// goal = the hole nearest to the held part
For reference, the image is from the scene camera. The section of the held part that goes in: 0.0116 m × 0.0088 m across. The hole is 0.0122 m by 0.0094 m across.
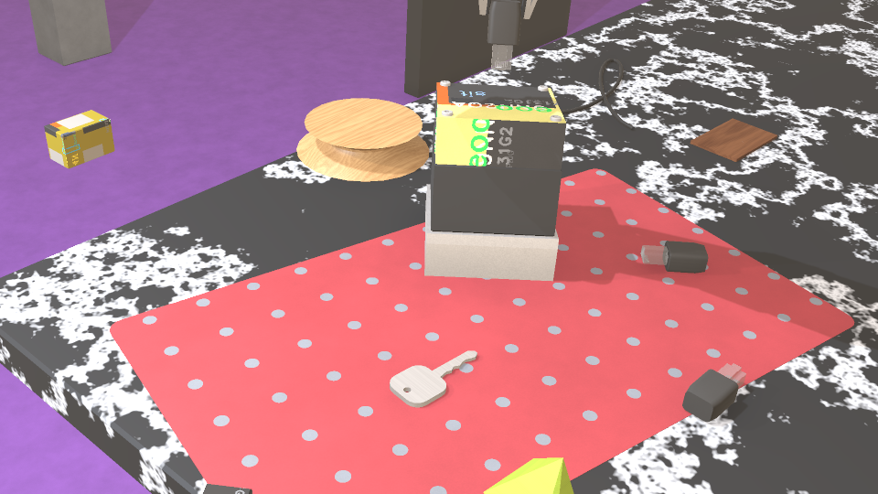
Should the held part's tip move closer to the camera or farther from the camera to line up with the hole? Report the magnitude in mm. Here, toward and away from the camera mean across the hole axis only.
Hard to tell from this view: probably between 1 mm farther and 11 mm farther. A closer look or another angle would help.

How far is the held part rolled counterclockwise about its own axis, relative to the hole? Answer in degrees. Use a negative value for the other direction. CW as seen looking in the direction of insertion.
-3
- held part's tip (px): [501, 68]
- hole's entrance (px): [498, 101]
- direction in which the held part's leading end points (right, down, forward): [-0.05, 0.94, 0.35]
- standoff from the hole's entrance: 22 mm
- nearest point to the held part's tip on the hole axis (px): [501, 66]
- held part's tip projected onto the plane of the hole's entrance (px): [498, 103]
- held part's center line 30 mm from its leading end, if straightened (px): [505, 17]
